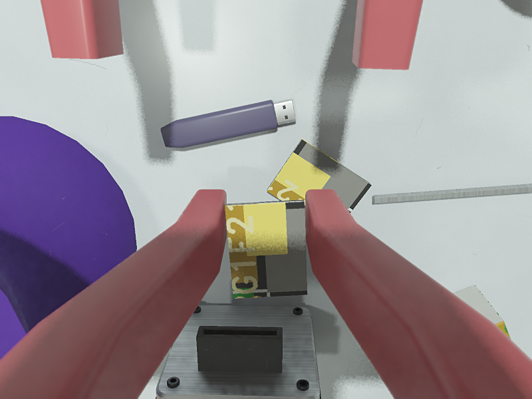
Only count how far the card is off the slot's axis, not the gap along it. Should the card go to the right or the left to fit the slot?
It should go to the left.
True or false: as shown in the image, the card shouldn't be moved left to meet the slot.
False
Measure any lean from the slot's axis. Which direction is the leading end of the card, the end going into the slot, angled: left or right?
right
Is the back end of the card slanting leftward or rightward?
It slants leftward.
